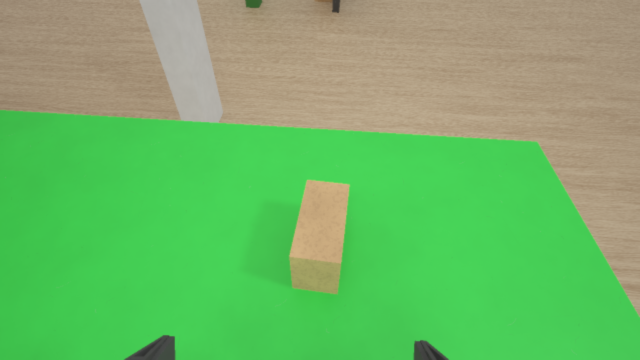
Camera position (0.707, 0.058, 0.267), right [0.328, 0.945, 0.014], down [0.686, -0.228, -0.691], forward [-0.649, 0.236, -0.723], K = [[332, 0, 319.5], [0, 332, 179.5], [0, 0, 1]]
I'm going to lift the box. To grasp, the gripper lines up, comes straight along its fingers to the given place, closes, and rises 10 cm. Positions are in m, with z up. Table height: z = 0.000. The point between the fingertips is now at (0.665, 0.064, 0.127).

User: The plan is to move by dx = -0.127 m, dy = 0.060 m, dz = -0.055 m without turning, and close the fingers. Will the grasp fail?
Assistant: Yes.

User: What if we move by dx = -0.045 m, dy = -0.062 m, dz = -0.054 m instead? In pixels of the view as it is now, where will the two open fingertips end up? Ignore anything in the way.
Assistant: (84, 335) and (252, 338)

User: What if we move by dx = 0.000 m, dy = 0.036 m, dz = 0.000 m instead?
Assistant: (265, 317) and (488, 322)
